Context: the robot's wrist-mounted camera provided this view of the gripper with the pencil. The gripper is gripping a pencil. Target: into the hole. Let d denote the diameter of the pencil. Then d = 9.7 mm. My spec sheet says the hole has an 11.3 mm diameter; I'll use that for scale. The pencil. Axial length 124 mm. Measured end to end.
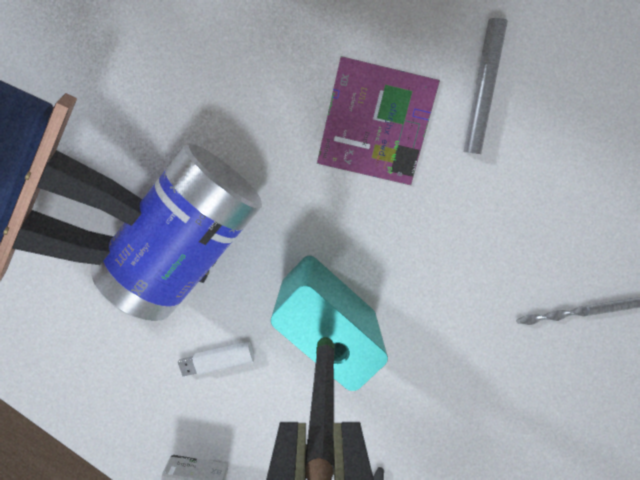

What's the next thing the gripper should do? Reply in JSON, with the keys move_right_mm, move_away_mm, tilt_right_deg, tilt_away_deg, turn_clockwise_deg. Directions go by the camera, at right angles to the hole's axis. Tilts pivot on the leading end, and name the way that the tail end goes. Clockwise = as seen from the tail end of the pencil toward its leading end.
{"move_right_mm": 6.7, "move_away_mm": 8.9, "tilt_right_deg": 1, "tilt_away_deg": 8, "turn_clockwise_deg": 0}

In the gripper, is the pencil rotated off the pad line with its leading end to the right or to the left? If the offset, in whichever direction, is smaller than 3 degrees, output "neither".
neither

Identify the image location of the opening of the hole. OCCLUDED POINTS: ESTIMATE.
(337, 353)

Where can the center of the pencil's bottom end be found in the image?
(325, 345)

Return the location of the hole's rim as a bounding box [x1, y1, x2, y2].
[327, 343, 347, 362]

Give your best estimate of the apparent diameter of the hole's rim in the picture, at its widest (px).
20 px

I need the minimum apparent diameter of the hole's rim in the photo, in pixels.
18 px

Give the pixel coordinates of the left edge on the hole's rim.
(327, 353)

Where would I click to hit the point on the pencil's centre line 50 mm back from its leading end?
(323, 383)

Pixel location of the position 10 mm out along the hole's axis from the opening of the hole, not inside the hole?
(338, 362)

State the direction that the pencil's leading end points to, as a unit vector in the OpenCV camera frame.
[0.03, -0.10, 0.99]

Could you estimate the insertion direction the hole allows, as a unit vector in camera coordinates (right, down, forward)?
[0.01, -0.23, 0.97]

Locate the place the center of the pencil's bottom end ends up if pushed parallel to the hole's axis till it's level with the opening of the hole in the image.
(325, 338)
